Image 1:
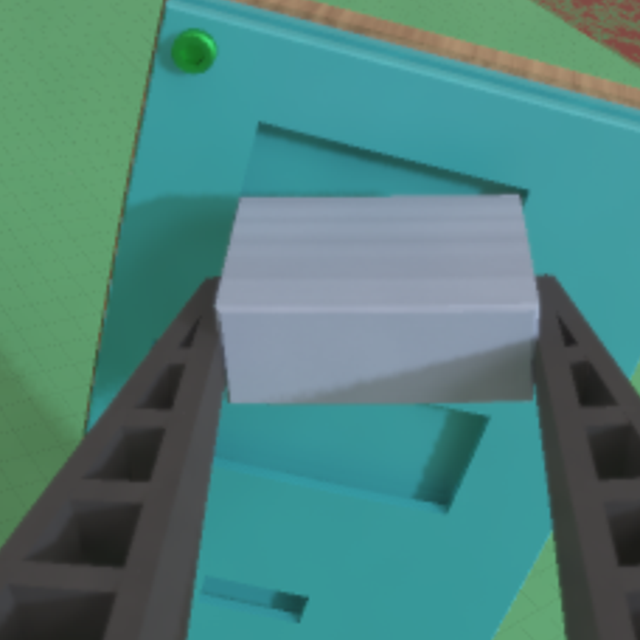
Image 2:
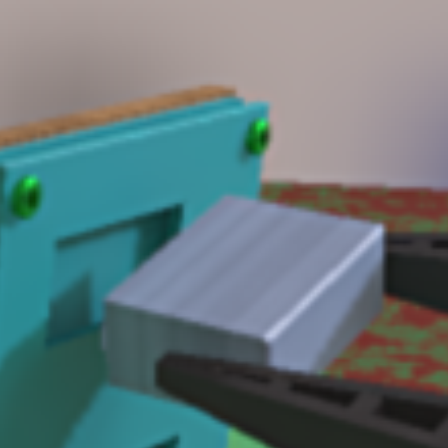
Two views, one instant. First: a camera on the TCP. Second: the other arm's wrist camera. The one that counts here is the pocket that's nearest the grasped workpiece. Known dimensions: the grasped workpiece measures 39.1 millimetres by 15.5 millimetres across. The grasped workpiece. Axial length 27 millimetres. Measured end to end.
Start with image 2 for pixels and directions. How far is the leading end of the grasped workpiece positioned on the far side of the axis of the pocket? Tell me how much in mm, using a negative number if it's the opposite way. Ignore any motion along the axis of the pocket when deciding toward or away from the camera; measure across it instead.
0
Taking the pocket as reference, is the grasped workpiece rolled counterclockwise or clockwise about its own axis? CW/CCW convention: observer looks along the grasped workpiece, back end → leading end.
counterclockwise
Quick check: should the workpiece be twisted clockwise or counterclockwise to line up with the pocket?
clockwise
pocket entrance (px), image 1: (380, 207)
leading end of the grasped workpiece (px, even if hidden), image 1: (380, 241)
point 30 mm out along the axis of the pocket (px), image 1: (376, 327)
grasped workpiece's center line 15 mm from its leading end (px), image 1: (379, 302)
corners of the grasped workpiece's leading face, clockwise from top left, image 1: (246, 199), (514, 196), (510, 280), (253, 282)
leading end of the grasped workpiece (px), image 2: (165, 286)
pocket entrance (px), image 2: (117, 273)
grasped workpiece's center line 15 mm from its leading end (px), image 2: (252, 307)
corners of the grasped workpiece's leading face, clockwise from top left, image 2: (102, 300), (221, 199), (222, 274), (106, 379)
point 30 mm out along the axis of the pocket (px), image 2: (291, 313)
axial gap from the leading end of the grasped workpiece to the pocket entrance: 9 mm
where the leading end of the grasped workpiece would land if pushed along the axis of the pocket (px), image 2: (117, 275)
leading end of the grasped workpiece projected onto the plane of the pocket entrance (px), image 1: (381, 210)
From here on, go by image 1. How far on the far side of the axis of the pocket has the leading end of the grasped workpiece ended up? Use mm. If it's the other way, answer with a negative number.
1
